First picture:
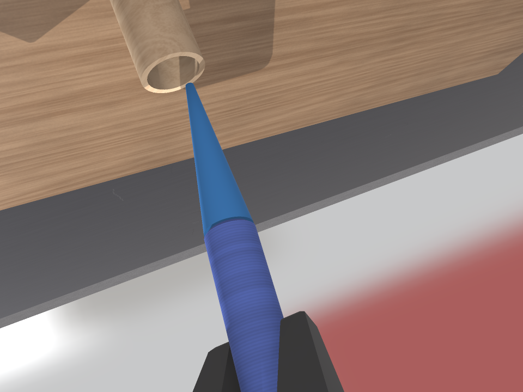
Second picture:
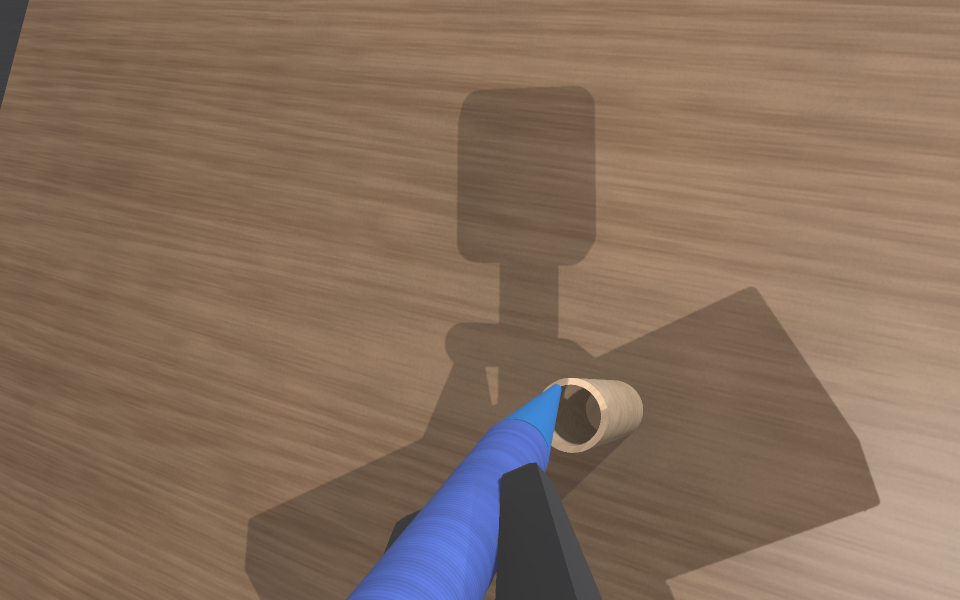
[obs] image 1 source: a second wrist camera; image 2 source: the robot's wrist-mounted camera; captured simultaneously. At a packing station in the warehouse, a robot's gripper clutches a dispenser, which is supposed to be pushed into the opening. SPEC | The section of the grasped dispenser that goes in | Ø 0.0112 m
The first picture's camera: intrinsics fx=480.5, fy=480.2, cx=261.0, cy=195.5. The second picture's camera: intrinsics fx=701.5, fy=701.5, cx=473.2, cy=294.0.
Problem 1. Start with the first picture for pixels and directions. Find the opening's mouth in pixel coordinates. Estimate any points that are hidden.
[173, 73]

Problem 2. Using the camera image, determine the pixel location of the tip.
[189, 85]

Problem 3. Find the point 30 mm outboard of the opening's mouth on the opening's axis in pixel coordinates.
[216, 179]

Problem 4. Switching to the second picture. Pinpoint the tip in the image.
[556, 388]

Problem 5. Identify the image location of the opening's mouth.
[571, 415]

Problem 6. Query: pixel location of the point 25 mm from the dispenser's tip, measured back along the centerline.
[536, 420]

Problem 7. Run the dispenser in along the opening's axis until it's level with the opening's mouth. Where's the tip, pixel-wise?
[558, 388]

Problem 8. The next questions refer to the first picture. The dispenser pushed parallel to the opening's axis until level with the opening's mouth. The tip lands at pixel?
[187, 81]

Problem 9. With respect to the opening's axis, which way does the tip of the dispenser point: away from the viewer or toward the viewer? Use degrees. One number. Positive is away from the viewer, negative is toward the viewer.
14.1

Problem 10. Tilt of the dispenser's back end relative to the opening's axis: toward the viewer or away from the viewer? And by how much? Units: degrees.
toward, 14.1°

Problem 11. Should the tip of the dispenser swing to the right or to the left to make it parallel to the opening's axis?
left

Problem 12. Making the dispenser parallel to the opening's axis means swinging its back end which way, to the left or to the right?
right

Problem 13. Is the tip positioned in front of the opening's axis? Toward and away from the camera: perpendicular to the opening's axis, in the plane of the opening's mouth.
no

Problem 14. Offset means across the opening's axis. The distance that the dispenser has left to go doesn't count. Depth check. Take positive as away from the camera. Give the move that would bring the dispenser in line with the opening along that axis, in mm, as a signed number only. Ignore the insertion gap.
-6.0

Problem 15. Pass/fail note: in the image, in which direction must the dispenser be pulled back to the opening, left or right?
Left

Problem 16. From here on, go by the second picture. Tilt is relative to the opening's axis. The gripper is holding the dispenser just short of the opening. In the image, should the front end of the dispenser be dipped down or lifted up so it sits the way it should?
down

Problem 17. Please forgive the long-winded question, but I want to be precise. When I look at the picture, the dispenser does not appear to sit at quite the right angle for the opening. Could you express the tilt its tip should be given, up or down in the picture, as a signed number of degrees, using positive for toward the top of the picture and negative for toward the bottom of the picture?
-13.8°
